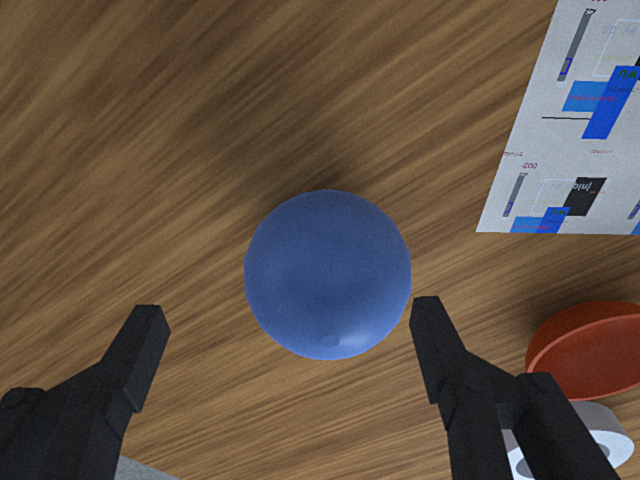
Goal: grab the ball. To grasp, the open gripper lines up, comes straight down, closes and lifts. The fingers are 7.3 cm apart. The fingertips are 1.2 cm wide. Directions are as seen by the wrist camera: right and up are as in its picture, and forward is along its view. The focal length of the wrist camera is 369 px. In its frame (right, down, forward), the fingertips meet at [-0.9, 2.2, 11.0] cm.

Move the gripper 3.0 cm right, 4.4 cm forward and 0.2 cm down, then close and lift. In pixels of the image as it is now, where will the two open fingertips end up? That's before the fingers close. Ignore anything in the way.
[281, 300] and [456, 295]

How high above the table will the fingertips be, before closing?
4.9 cm

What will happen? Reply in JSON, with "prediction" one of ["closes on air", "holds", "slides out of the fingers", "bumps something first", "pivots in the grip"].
{"prediction": "bumps something first"}
